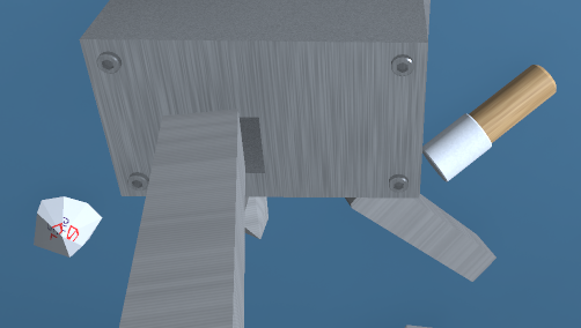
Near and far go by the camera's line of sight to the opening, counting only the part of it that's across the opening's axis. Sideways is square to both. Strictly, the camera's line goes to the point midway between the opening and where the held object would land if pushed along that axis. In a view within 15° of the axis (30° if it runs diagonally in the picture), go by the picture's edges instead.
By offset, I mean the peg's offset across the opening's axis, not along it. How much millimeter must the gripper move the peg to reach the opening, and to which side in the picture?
4.7 mm to the right
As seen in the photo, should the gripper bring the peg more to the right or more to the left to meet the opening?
It should bring it more to the right.
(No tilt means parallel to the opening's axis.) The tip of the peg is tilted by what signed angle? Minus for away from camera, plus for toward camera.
-7°
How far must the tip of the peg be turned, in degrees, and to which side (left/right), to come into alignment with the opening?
8 degrees, right
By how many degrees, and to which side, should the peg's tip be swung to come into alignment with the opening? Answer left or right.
8 degrees, right
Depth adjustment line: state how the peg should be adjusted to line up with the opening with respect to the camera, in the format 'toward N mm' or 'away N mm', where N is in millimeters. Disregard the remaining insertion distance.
away 11.6 mm
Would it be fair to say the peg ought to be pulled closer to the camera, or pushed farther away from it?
pushed
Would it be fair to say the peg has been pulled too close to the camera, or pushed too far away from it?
pulled
